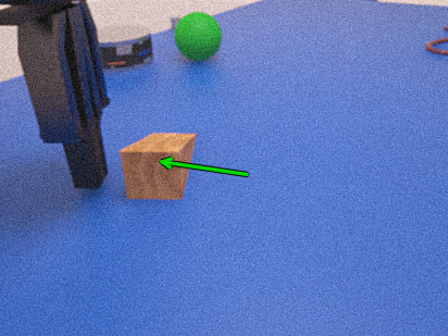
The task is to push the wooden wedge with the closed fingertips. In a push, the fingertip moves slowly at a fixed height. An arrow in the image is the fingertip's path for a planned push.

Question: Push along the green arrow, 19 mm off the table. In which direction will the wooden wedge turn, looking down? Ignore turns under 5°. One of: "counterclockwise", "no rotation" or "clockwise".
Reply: clockwise

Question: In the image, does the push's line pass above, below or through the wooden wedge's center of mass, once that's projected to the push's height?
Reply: Below it

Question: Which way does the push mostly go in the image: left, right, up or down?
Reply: left

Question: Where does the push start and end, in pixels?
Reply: From (247, 174) to (162, 161)
